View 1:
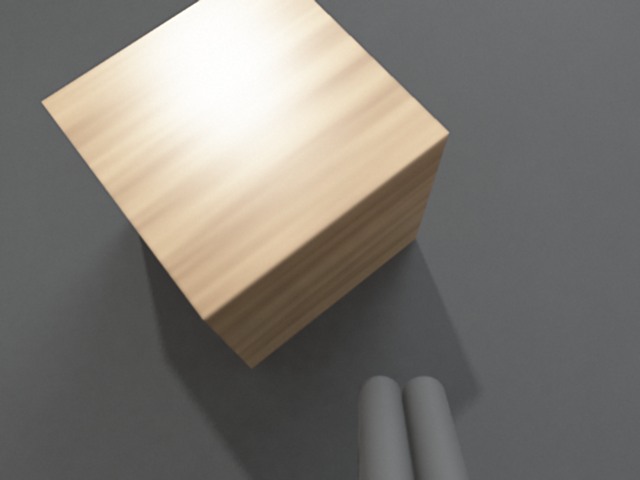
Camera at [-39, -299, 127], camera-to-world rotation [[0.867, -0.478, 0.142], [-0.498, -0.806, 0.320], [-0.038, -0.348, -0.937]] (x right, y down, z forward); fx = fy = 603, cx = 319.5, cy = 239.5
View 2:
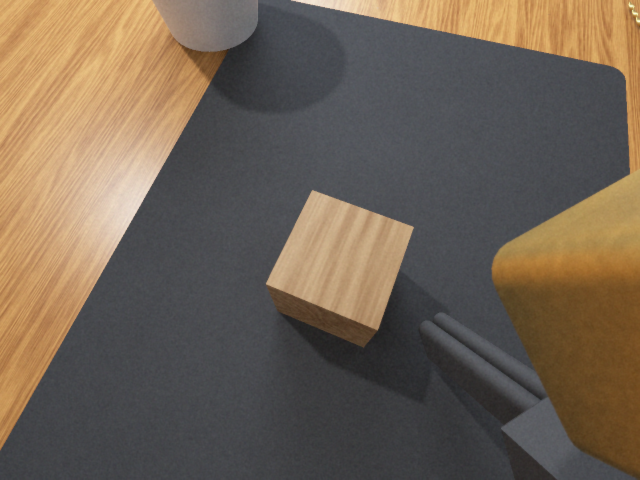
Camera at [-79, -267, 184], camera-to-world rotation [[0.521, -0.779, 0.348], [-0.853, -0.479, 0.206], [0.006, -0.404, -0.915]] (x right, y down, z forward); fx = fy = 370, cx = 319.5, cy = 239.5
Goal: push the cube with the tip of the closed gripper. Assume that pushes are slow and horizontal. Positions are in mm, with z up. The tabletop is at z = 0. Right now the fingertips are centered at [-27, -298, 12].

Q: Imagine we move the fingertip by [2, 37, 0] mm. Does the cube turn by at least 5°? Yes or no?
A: No

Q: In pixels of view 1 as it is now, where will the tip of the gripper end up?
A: [308, 253]

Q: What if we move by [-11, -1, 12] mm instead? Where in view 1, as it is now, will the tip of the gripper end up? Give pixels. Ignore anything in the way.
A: [352, 456]
